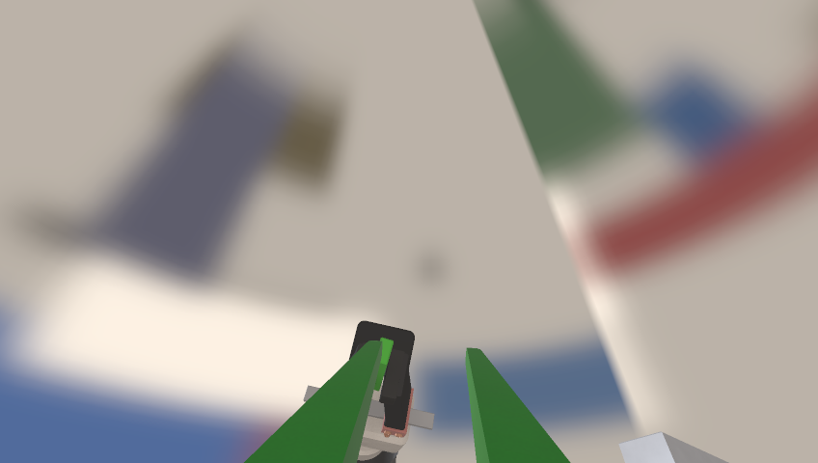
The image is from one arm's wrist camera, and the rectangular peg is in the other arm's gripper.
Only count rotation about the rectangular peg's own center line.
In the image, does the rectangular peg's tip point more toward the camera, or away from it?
Toward

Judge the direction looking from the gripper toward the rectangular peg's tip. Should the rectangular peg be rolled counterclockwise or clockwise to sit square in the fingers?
Clockwise

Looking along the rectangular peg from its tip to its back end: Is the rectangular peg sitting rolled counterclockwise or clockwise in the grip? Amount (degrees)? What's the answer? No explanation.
Clockwise, 4°
